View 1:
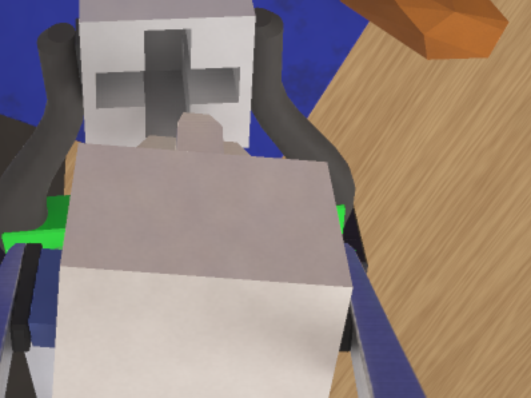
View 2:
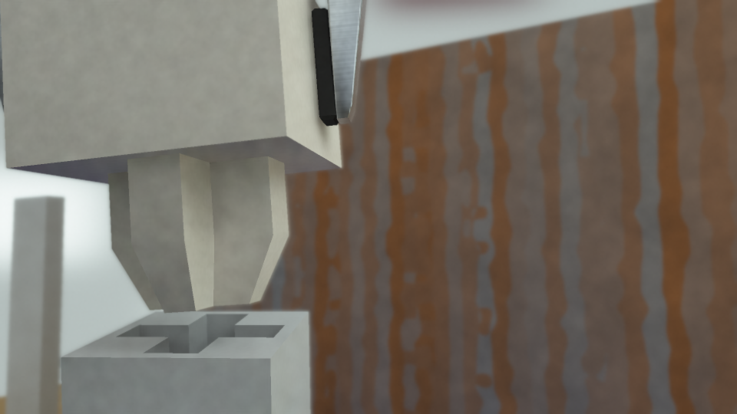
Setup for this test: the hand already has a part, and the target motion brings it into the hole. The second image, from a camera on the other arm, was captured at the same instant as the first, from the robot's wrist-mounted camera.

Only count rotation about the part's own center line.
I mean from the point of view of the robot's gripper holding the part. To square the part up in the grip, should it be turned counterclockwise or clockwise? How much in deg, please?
counterclockwise, 5.5°

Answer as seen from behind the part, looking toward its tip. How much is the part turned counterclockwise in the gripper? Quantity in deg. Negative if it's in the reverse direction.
-5.5
